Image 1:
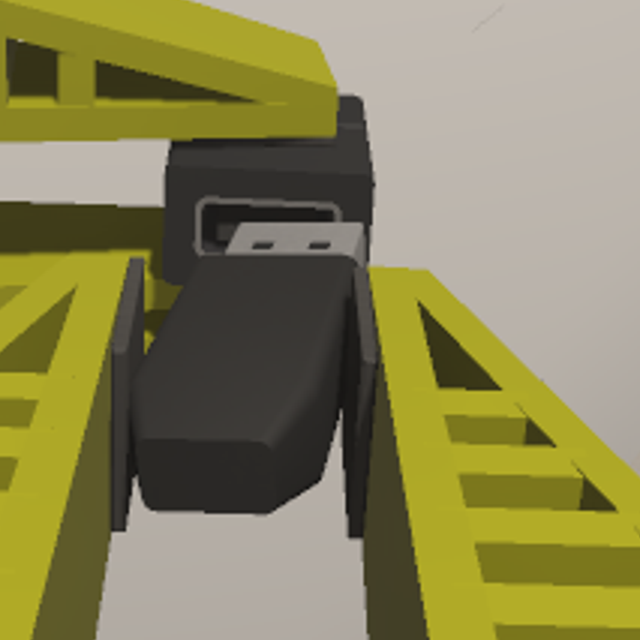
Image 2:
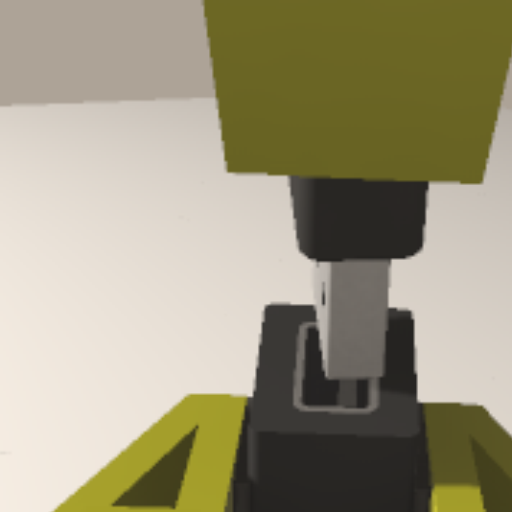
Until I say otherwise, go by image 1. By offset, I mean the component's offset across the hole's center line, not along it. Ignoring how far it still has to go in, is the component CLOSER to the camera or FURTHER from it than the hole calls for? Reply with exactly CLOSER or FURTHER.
FURTHER
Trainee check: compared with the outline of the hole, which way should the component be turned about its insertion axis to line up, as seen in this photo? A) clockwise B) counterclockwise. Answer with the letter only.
A
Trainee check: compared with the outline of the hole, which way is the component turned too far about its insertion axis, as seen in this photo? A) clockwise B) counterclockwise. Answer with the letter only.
B
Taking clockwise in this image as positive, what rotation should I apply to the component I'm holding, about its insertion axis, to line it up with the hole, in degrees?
+7.0°
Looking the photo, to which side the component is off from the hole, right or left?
Right
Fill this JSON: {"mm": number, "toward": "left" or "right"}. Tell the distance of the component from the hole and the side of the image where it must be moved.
{"mm": 3, "toward": "left"}
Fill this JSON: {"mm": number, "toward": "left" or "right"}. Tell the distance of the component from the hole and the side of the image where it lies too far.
{"mm": 3, "toward": "right"}
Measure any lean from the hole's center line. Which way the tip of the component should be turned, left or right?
It should be turned to the left.
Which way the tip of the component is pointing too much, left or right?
It points too much to the right.
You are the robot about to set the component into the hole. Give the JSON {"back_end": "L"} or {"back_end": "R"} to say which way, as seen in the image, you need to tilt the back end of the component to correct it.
{"back_end": "R"}
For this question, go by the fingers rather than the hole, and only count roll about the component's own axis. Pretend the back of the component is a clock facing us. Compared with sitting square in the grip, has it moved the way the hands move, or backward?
It has moved backward, 7.0°.
